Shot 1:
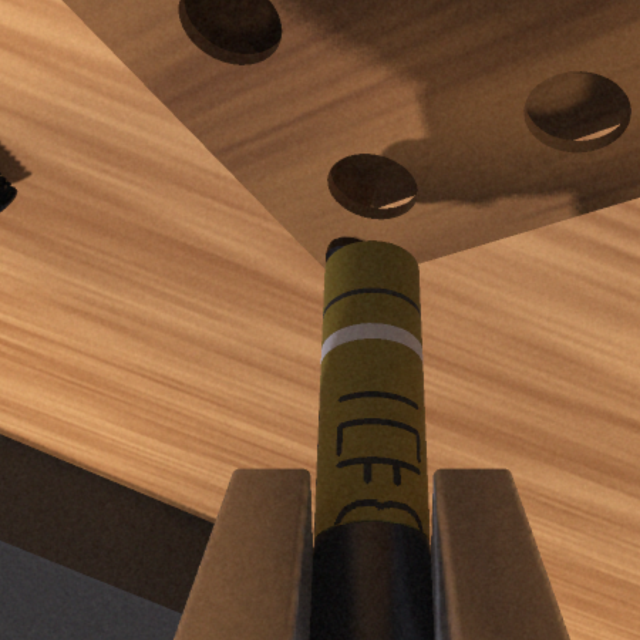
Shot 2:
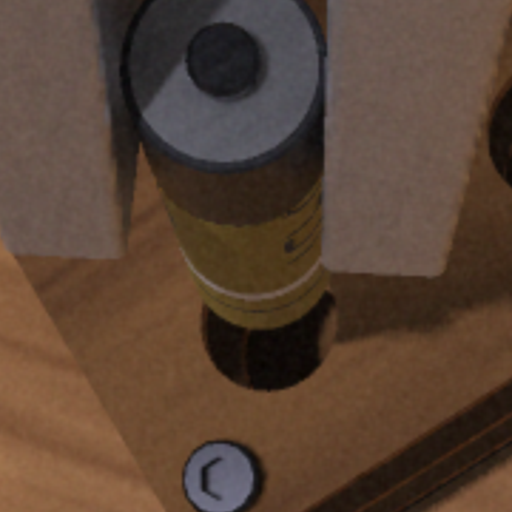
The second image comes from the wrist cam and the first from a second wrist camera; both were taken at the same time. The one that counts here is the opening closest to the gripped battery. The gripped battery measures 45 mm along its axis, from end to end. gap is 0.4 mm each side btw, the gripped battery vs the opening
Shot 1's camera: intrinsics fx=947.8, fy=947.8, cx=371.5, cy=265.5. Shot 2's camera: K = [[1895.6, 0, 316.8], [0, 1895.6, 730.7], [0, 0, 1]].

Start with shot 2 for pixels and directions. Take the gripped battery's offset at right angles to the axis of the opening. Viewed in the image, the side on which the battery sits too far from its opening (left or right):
Right
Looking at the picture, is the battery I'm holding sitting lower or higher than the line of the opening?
higher
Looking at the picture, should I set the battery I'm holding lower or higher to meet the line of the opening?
lower
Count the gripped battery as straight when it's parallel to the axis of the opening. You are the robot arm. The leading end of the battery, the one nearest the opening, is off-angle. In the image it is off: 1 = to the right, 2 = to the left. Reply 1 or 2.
2
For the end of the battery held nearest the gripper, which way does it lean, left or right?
right
